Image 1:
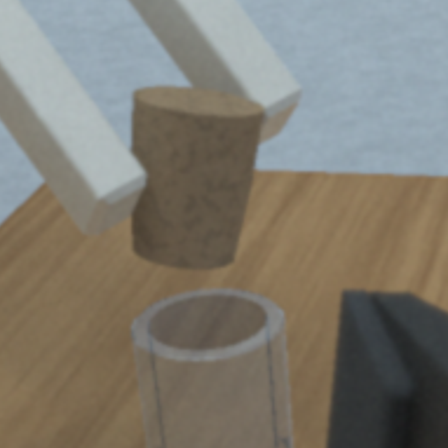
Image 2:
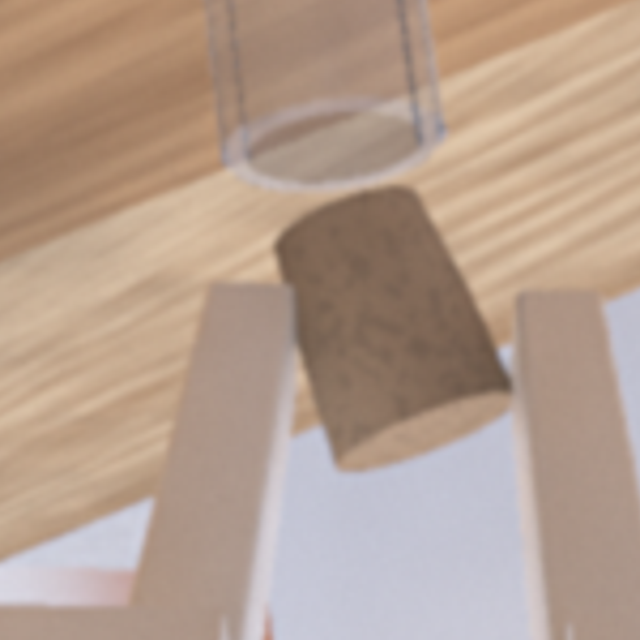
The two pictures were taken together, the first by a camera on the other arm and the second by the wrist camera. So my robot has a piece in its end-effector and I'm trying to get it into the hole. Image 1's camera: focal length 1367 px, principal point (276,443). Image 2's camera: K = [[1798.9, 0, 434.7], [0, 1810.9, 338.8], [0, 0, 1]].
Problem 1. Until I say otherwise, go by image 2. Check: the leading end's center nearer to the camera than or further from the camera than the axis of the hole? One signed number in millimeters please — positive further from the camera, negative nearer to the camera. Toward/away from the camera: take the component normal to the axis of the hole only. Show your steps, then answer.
Image 2: leading end at (346,222), hole at (334,149)
Image 1: leading end at (183,253), hole at (207,321)
Let g be the gap along the axis, d the offset away from image 2's camera, and s the offset to the right in image 2
s ≈ 0.3 mm
In image 2 it looks 8.5 mm out along the axis: 0.92 g + 0.39 d = 8.5
In image 1 it looks 12.3 mm out along the axis: 0.89 g - 0.36 d + 0.27 s = 12.3
Solving: g = 11.5 mm, d = -5.4 mm
=> -5.4

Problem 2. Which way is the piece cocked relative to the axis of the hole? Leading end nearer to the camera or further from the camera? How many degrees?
nearer, 2°

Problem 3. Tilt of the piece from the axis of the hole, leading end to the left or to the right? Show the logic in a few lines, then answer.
Leading end at (346,222)
20 mm back along its center line: (407,380)
If it were straight, that would be at (368,388)
The difference has a component of 40.2 px to the right
At about 8.85 px/mm, that's 40.2 / 8.85 = 4.5 mm
Its tail end leans asin(4.5 / 20) = 13° that way, so its leading end points to the left
=> left
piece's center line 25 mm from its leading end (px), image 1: (198,109)
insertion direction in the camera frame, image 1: [0.06, 0.84, 0.53]
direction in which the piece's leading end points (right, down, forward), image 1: [-0.12, 0.90, 0.41]
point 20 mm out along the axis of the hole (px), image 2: (355,306)
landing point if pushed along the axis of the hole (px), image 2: (334,131)
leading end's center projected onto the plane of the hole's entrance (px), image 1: (190,311)

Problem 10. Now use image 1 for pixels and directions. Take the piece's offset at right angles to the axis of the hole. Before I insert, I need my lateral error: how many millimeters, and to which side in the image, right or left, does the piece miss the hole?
2.9 mm, left

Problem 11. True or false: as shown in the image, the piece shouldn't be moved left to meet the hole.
True

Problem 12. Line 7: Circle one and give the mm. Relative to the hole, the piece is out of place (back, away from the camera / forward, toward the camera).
Back, away from the camera, 4.5 mm

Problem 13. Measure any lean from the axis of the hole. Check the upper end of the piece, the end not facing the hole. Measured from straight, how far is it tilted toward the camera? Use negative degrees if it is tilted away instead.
-7°

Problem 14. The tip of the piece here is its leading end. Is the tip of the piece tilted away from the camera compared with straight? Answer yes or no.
no
